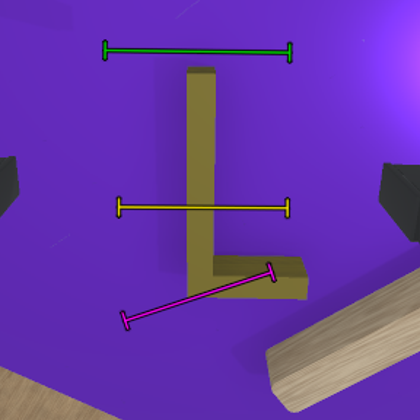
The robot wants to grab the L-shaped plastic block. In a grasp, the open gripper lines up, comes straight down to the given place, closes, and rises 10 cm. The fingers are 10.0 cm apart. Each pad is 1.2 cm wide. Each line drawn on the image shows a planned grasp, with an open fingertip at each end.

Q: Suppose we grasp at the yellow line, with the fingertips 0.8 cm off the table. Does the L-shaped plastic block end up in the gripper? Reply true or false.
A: true
